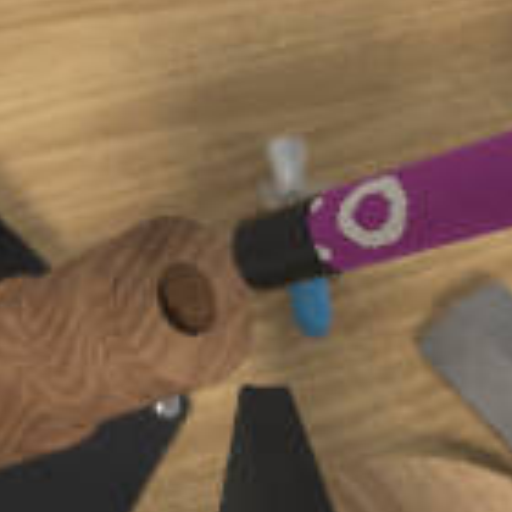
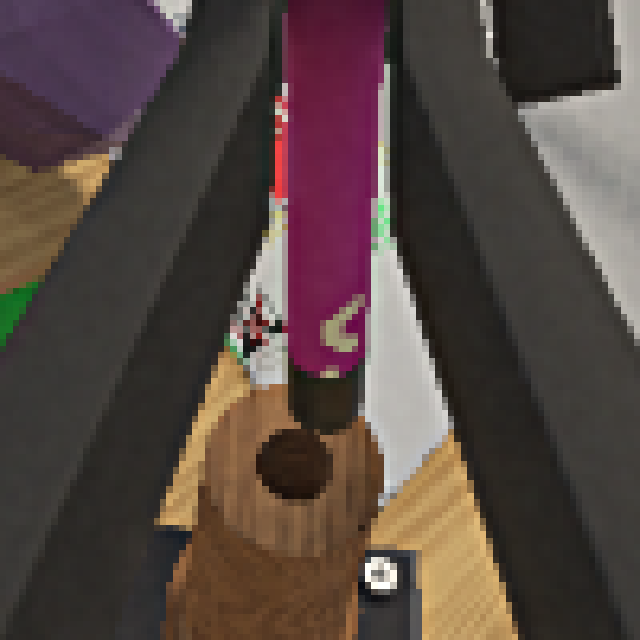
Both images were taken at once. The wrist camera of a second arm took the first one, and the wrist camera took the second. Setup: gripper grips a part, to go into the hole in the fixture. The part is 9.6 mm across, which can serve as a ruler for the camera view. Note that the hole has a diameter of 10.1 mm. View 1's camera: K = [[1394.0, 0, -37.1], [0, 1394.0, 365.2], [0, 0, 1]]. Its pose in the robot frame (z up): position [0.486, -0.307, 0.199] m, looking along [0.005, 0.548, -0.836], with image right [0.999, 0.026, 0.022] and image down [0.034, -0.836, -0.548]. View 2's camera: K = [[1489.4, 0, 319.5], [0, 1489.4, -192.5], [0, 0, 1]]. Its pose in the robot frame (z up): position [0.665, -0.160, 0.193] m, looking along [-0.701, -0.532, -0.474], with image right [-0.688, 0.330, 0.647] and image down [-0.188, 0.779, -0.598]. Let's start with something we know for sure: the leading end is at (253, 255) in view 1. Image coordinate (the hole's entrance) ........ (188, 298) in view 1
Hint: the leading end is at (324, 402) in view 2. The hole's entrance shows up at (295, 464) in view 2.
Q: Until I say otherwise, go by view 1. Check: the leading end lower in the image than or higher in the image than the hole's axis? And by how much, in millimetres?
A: higher, 1.8 mm
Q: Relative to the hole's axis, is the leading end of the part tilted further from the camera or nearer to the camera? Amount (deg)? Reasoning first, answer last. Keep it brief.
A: If it were straight, the part would be seen about 45° from end-on
It's seen about 49° from end-on
Its rear end leans 49 - 45 = 4° further from the camera, so its leading end points nearer to the camera
Answer: nearer, 4°
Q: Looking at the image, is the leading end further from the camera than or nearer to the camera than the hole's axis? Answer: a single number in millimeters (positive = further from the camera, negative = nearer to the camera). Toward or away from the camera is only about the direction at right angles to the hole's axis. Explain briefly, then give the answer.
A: View 1: leading end at (253, 255), hole at (188, 298)
View 2: leading end at (324, 402), hole at (295, 464)
Let g be the gap along the axis, d the offset away from view 1's camera, and s the offset downward in view 1
s ≈ -1.8 mm
In view 1 it looks 9.4 mm out along the axis: 0.67 g + 0.74 d + 0.01 s = 9.4
In view 2 it looks 7.6 mm out along the axis: 0.5 g - 0.82 d + 0.28 s = 7.6
Solving: g = 14.9 mm, d = -0.8 mm
Answer: -0.8
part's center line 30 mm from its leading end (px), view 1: (463, 194)
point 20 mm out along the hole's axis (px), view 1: (292, 254)
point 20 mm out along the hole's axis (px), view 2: (314, 376)
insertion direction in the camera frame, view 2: [-0.13, 0.79, 0.59]
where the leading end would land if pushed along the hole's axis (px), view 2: (309, 467)
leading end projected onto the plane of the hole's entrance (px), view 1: (178, 288)
